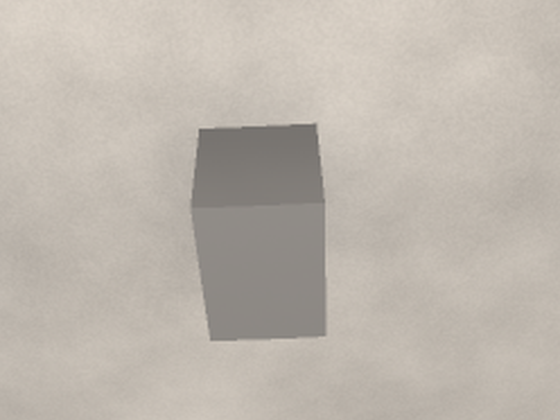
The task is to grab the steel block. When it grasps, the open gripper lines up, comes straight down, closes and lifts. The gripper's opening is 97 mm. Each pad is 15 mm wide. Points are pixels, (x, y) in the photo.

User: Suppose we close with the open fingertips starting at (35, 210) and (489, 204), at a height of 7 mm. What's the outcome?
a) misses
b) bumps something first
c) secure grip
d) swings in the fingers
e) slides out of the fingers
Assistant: c
